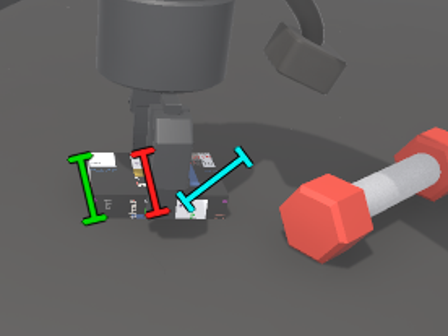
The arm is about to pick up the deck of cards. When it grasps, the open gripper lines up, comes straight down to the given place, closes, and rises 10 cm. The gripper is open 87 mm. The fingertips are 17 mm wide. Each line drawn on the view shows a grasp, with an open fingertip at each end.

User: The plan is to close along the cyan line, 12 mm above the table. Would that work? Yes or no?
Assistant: No
